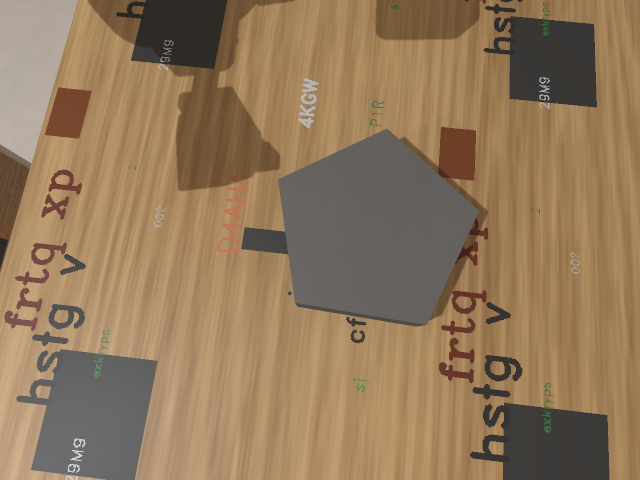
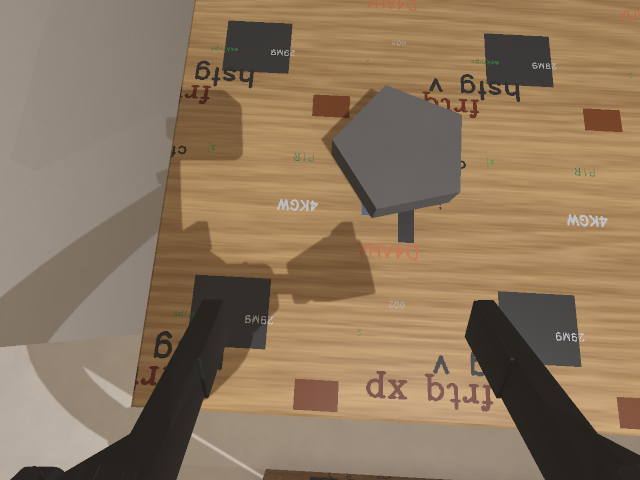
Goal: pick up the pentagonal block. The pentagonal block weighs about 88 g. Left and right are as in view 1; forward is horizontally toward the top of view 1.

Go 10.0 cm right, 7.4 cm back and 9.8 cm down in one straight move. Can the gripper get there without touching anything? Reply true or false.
false
